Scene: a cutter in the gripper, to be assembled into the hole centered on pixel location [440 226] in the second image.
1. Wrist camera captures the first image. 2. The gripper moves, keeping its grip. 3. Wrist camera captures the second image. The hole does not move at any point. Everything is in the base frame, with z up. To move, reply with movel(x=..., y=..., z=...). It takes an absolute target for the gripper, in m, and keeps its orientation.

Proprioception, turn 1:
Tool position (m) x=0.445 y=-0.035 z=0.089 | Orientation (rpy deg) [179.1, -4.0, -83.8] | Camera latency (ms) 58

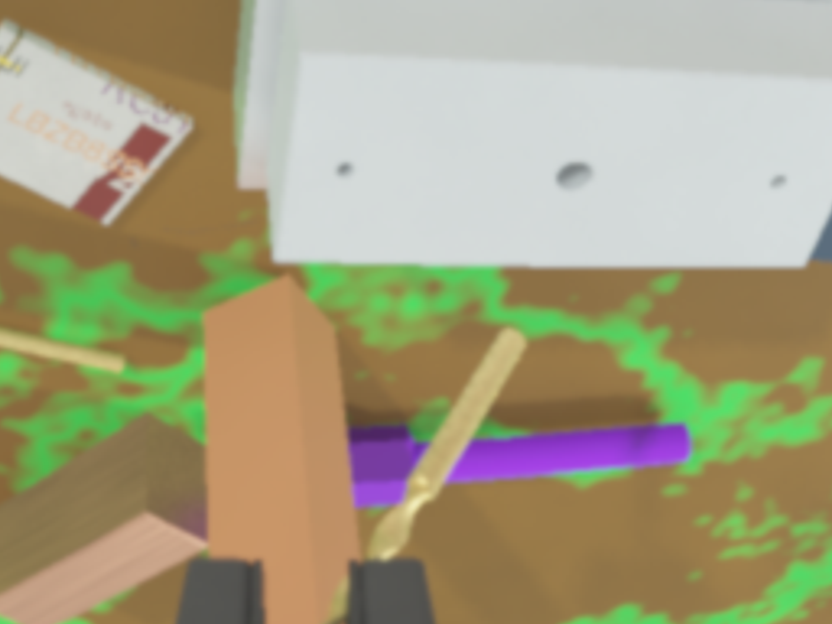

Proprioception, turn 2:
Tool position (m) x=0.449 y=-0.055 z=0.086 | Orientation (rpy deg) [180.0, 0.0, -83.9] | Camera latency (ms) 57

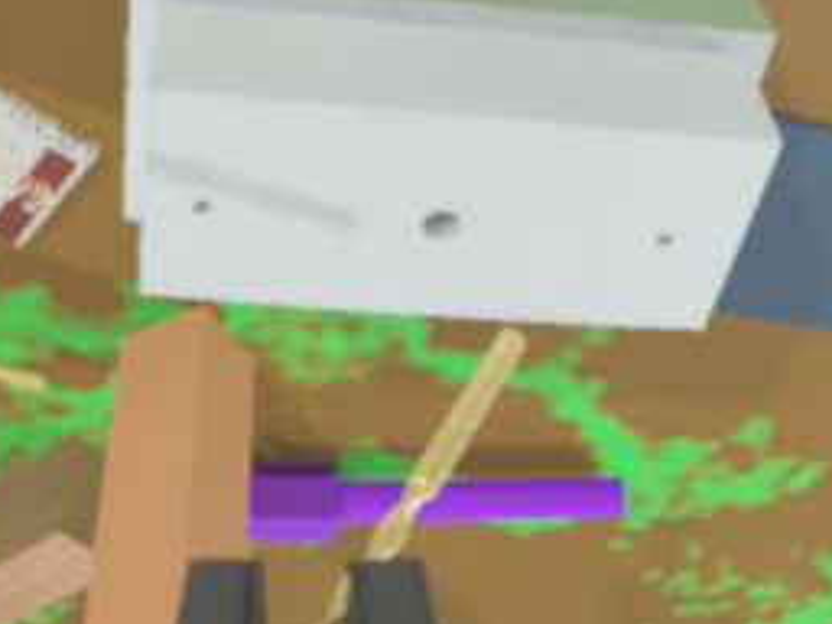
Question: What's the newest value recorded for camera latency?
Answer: 57 ms
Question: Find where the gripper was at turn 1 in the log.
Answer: x=0.445 y=-0.035 z=0.089
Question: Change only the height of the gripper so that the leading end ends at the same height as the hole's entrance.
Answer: movel(x=0.449, y=-0.055, z=0.076)
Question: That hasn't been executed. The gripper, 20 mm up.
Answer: movel(x=0.449, y=-0.055, z=0.106)
